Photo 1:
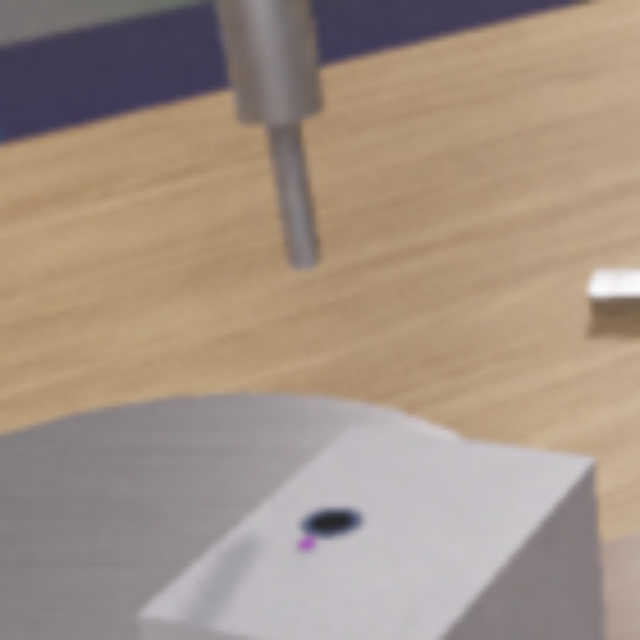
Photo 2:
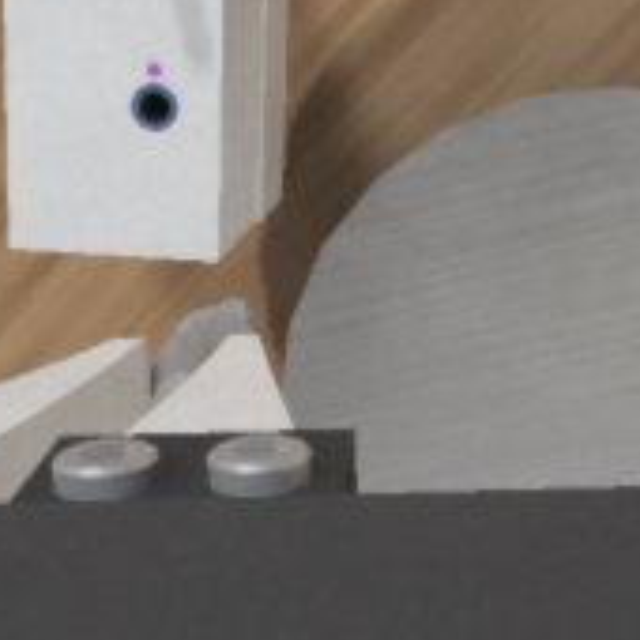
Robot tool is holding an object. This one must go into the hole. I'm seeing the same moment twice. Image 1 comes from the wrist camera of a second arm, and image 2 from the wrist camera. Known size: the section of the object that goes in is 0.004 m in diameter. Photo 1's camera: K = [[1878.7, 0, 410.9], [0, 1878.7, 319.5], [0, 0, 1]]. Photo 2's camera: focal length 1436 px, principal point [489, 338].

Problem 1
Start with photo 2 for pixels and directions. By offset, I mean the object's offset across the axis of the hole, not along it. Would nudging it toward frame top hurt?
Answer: No

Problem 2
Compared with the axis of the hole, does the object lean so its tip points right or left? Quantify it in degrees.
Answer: 2° left

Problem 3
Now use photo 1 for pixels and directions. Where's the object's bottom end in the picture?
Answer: [305, 265]

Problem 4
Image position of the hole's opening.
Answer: [331, 522]

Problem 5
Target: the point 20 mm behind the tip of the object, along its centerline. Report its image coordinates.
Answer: [278, 95]

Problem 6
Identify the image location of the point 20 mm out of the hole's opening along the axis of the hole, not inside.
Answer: [309, 345]

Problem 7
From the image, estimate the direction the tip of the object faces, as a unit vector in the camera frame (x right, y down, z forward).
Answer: [0.13, 0.92, 0.36]

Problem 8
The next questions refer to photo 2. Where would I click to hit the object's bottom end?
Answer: [235, 311]

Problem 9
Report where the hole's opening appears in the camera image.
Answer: [154, 107]

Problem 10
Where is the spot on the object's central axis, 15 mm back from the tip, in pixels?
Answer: [218, 340]

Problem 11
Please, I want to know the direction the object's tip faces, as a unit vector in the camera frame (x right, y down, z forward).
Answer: [-0.04, -0.26, 0.97]

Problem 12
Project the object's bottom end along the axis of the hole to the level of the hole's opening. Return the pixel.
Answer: [257, 281]

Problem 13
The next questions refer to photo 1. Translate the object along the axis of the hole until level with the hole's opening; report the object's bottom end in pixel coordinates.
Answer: [323, 408]
